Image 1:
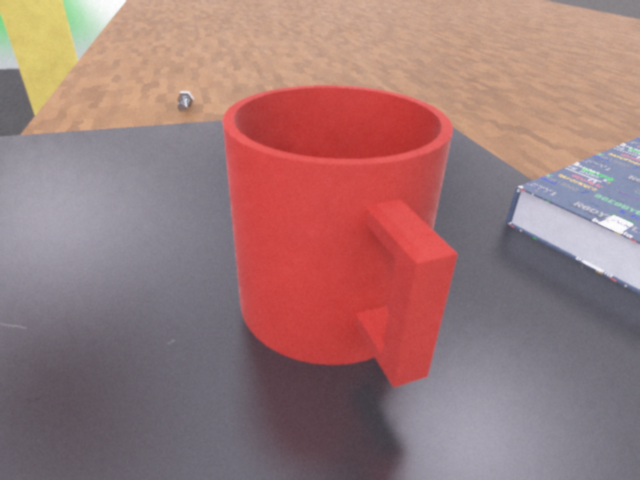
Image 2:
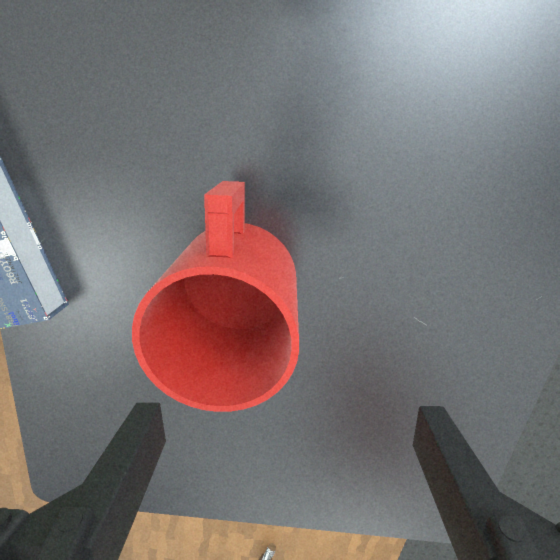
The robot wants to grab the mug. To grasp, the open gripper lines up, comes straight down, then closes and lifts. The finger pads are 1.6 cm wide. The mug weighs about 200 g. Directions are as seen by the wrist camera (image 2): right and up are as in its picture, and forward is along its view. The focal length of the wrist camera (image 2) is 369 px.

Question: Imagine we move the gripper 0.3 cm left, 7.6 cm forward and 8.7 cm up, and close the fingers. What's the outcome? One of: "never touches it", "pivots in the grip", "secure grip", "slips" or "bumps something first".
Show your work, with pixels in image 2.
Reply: Open fingertips: [203, 196] and [353, 196]
Their height above the table: 3.6 cm
Way in: clear.
The fingers overlap it by 3.3 cm from their tips.
Width at the pads: 1.5 cm
Once gripped, the pads press on it head-on.
Weight: about 200 g
Center of mass: [230, 292], 5.5 cm horizontally from the middle of where it's gripped
The pads can hold that.
Answer: secure grip

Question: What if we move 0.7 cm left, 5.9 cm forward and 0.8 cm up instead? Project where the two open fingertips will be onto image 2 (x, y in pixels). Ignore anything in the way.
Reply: [187, 356] and [353, 358]

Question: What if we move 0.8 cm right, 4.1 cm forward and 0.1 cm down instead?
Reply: [213, 387] and [399, 389]

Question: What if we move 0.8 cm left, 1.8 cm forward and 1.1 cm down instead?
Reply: [157, 434] and [375, 438]
